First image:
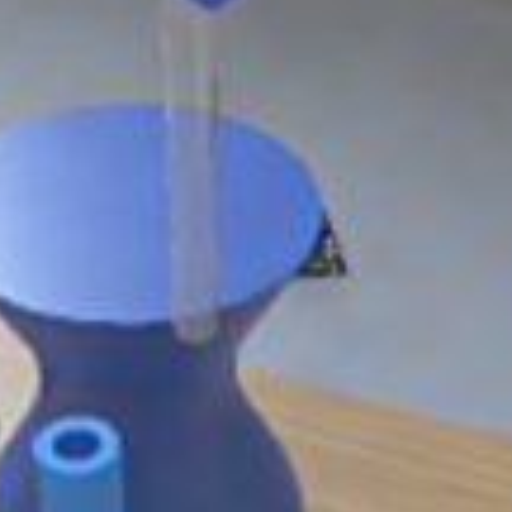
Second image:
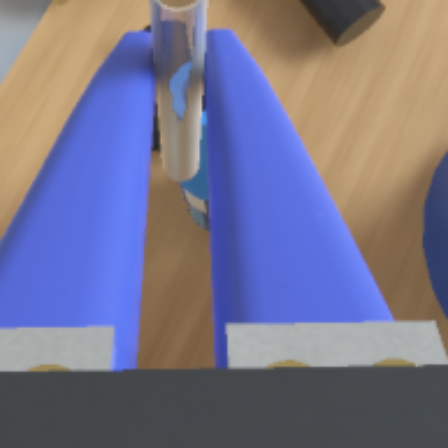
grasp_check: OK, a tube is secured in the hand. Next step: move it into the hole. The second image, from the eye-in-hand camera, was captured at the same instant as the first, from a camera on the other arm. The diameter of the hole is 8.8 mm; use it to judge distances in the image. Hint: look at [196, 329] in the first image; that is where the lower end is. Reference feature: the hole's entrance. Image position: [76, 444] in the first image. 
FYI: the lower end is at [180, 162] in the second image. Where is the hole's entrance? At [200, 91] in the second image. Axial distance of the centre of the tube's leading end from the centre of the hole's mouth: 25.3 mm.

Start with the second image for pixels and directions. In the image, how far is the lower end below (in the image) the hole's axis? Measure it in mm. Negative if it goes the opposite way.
21

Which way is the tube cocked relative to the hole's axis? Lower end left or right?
left

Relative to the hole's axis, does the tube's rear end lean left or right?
right
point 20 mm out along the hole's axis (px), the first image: [68, 352]
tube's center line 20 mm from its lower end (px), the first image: [193, 218]
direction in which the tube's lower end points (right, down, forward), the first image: [-0.01, 0.71, 0.70]
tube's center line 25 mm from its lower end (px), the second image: [180, 129]
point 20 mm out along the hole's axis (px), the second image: [196, 64]
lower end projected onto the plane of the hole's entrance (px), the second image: [188, 188]
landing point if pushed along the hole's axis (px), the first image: [197, 447]
